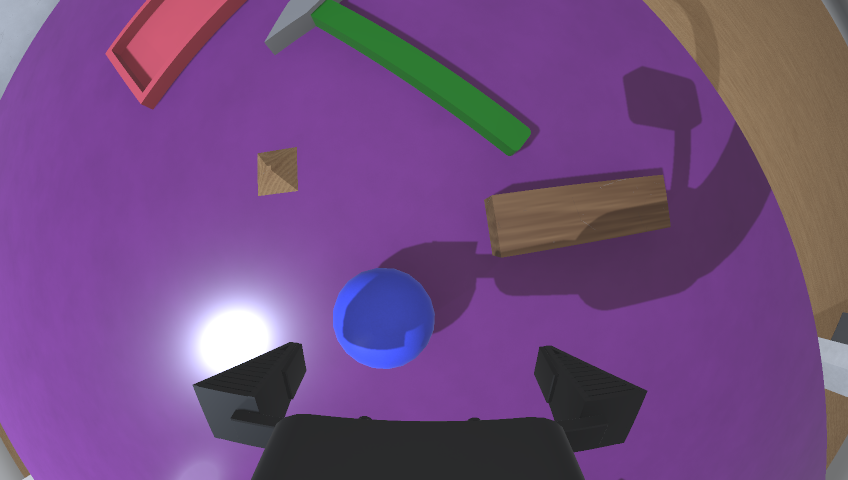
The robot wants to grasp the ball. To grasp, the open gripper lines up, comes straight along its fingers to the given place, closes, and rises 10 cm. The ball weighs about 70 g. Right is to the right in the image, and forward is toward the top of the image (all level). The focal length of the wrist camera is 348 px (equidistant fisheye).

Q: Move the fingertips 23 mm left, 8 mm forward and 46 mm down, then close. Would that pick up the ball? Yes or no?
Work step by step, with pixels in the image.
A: Open fingertips: (291, 317) and (474, 323)
Their height above the table: 35 mm
Way in: clear.
The fingers overlap it by 25 mm from their tips.
Width at the pads: 58 mm
Once gripped, the pads press on it about 10° from head-on.
Weight: about 70 g
Center of mass: (383, 318)
The pads can hold that.
Answer: Yes

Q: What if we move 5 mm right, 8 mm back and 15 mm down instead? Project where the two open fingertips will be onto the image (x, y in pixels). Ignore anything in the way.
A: (323, 362) and (534, 363)

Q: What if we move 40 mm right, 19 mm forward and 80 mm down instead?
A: (398, 293) and (554, 292)

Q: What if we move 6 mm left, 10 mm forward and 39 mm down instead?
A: (314, 318) and (506, 322)

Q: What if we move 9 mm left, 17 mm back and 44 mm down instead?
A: (315, 359) and (497, 363)

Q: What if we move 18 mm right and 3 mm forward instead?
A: (339, 353) and (570, 351)

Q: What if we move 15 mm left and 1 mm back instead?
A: (275, 357) and (505, 365)

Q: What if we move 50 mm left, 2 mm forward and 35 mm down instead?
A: (246, 328) and (430, 339)

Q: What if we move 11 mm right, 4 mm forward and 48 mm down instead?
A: (346, 325) and (528, 326)
